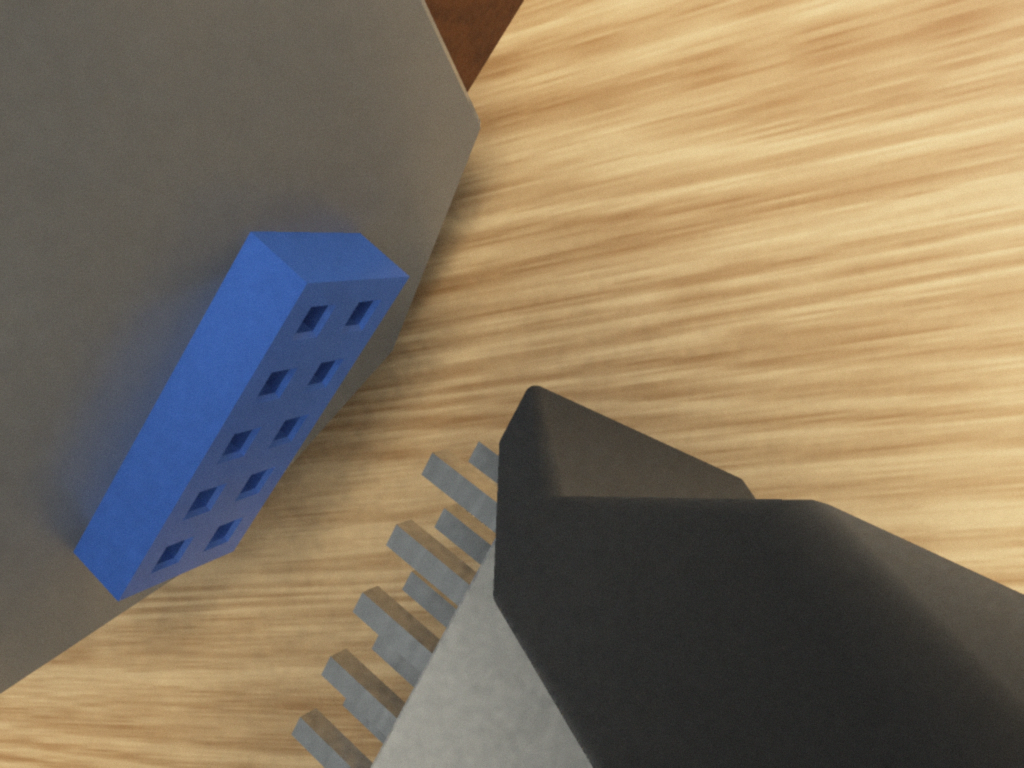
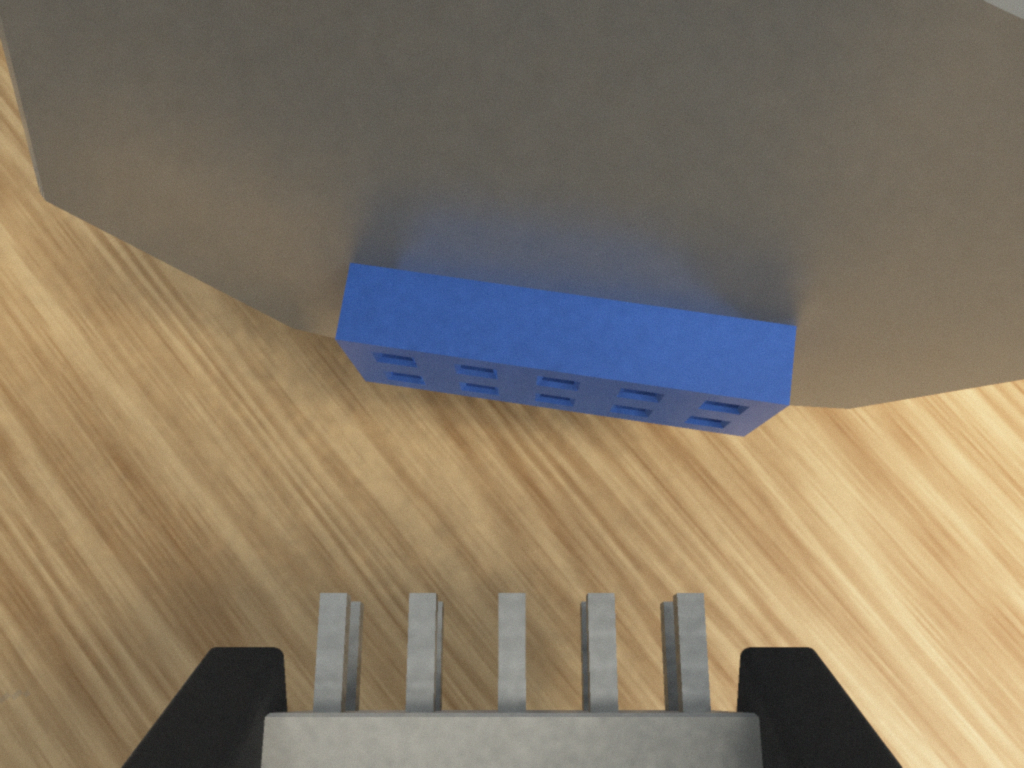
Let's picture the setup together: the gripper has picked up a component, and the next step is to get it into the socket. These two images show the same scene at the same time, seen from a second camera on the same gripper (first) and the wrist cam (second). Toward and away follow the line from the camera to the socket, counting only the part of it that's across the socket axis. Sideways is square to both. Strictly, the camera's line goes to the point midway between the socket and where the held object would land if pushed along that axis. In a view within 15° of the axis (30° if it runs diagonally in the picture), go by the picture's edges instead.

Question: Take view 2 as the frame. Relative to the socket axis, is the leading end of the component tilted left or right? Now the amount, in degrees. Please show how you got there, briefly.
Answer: Leading end at (512, 598)
10 mm back along its center line: (512, 710)
If it were straight, that would be at (495, 708)
The difference has a component of 16.3 px right
At about 10.87 px/mm, that's 16.3 / 10.87 = 1.5 mm
Its rear end leans asin(1.5 / 10) = 9° that way, so its leading end points left
So: 9° left

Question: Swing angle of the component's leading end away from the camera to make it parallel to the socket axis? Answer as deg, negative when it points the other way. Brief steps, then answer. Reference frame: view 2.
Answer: If it were straight, the component would be seen about 90° from end-on
It's seen about 85° from end-on
Its rear end leans 90 - 85 = 5° towards the camera, so its leading end points away from the camera
So: -5

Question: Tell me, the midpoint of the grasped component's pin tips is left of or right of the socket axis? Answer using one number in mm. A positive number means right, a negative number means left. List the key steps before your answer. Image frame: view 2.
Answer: Leading end at (512, 598), socket at (556, 392)
Gap along the axis ≈ 20.7 mm
Pushed straight in, it lands at (543, 387)
Its miss has a component of 13.7 px left
Scale that way ≈ 10.01 px/mm
Offset = 13.7 / 10.01 = 1.4 mm
So: -1.4

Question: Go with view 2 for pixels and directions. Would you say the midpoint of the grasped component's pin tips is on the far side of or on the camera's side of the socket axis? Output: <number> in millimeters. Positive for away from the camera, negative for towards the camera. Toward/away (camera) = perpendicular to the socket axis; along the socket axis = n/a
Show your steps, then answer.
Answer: View 2: leading end at (512, 598), socket at (556, 392)
View 1: leading end at (390, 587), socket at (264, 438)
Let g be the gap along the axis, d the offset away from view 2's camera, and s the offset to the right in view 2
s ≈ -1.4 mm
In view 2 it looks 20.0 mm out along the axis: 0.98 g + 0.21 d = 20.0
In view 1 it looks 1.8 mm across the axis (down is positive): -0.57 d - 0.82 s = 1.8
Solving: g = 20.7 mm, d = -1.1 mm
So: -1.1
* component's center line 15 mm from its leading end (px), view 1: (504, 686)
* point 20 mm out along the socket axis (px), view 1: (398, 569)
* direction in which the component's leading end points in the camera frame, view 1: [-0.76, -0.53, 0.38]
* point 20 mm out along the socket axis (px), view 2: (527, 593)
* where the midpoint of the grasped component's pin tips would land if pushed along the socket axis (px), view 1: (251, 449)

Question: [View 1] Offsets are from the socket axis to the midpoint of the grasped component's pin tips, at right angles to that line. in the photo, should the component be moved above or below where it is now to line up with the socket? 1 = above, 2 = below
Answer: 1

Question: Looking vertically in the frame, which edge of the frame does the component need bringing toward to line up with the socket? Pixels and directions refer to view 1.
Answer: The top edge
